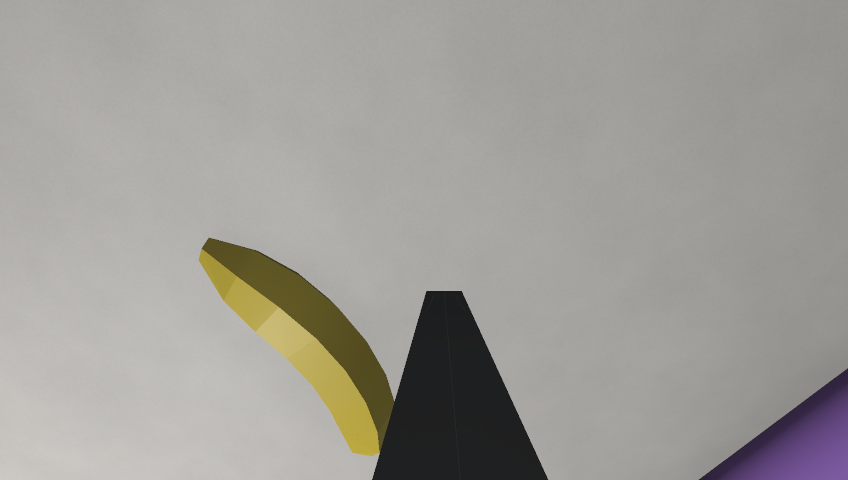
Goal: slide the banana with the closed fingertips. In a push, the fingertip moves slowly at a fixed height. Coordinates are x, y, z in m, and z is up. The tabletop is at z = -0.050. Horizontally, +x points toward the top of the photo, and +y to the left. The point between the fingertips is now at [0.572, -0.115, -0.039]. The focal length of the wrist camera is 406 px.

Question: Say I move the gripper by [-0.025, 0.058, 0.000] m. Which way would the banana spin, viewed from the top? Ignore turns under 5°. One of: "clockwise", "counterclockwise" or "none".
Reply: counterclockwise

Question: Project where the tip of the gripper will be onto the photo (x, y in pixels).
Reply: [290, 354]

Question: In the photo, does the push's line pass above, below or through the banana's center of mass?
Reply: Above it
